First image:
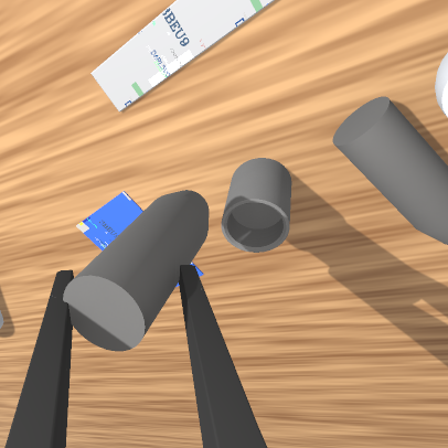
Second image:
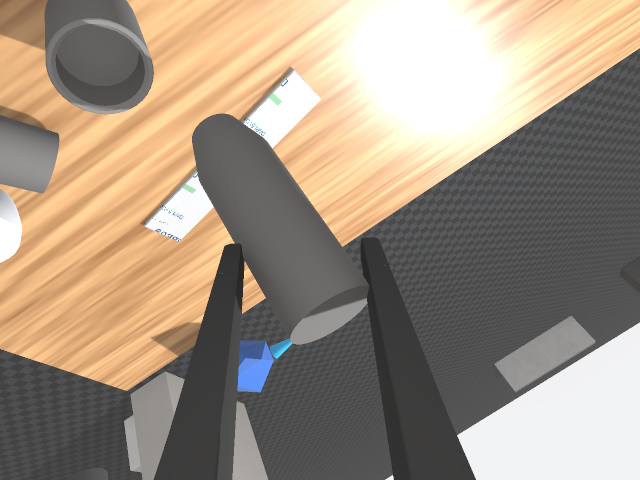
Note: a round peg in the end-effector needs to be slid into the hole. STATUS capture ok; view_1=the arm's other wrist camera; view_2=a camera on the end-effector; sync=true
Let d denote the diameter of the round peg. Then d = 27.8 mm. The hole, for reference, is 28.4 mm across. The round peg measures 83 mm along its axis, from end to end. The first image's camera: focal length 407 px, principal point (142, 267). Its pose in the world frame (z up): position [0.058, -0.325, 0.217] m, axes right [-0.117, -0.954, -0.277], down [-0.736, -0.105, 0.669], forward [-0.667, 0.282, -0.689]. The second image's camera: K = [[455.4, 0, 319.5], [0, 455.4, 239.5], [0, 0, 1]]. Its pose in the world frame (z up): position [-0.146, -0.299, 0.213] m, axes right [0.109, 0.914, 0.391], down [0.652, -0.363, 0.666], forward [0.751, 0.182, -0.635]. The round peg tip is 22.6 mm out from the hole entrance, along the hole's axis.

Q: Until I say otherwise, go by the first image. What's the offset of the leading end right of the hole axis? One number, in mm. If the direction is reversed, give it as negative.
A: -32.5
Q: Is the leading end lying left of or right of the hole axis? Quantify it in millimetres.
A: left, 32.5 mm
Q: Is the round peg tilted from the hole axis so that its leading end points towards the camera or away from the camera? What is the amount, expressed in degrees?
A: away, 10°
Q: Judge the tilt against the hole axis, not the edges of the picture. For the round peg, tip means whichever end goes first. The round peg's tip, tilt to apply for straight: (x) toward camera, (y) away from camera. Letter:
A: x
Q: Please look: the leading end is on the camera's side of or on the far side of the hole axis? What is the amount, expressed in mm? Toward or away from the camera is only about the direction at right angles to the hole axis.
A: camera's side, 19.2 mm
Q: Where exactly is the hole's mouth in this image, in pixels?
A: (254, 227)
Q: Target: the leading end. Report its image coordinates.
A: (188, 209)
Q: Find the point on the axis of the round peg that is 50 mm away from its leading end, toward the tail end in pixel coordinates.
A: (145, 262)
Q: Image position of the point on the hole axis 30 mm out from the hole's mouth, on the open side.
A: (248, 266)
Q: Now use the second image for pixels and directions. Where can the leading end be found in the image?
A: (216, 134)
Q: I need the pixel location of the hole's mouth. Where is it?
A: (102, 70)
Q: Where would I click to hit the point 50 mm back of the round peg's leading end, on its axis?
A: (279, 233)
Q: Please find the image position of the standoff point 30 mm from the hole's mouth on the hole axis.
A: (111, 111)
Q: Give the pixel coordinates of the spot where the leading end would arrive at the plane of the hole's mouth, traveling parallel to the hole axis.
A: (202, 105)
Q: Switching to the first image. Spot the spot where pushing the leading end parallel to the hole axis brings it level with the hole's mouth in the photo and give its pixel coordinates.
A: (197, 183)
